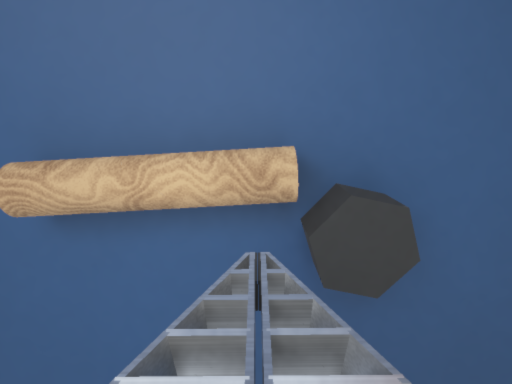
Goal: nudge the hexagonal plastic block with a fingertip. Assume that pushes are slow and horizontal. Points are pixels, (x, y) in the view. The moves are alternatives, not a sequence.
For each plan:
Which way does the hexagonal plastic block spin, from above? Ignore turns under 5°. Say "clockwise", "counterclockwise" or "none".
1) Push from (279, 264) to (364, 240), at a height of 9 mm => counterclockwise
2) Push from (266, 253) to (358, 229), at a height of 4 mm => none
